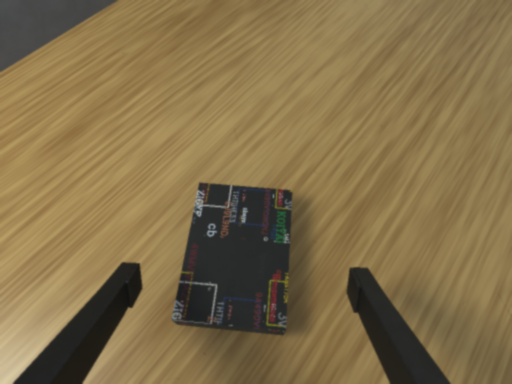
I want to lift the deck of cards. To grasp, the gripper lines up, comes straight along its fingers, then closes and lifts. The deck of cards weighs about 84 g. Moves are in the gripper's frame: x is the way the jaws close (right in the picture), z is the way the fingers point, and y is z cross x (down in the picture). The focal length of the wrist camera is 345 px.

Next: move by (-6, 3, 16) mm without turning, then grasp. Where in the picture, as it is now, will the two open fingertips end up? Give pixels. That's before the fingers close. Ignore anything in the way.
(140, 263) and (329, 267)

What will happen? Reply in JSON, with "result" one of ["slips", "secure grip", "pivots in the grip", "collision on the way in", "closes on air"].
{"result": "closes on air"}

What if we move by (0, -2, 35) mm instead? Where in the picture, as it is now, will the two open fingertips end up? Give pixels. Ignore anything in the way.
(159, 239) and (335, 243)

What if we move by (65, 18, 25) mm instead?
(263, 279) and (441, 283)

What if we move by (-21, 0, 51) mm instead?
(135, 230) and (298, 234)

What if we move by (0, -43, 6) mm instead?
(136, 196) and (354, 201)

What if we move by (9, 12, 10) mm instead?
(165, 283) and (357, 287)

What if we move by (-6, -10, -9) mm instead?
(121, 267) and (341, 272)
